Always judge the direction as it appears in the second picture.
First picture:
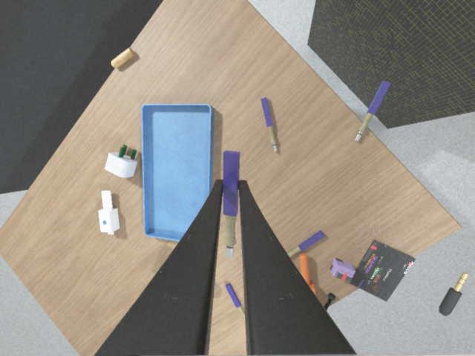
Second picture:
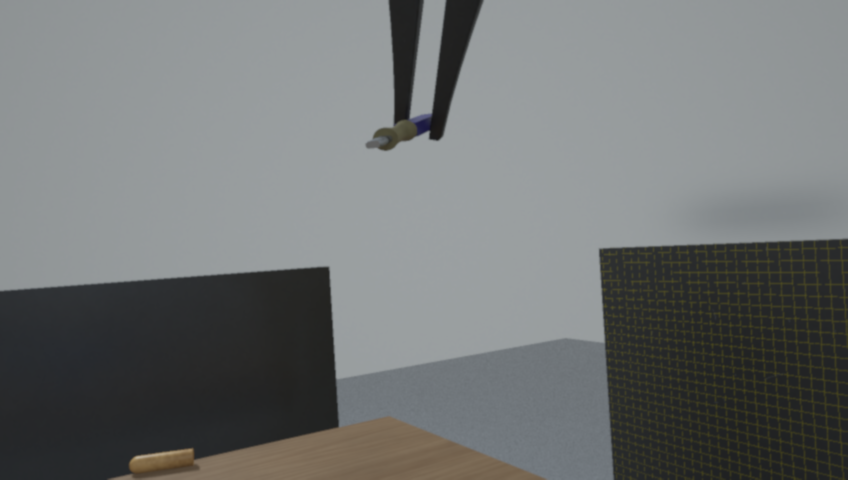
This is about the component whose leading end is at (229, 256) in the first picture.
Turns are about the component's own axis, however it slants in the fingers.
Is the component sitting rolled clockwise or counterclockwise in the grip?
counterclockwise
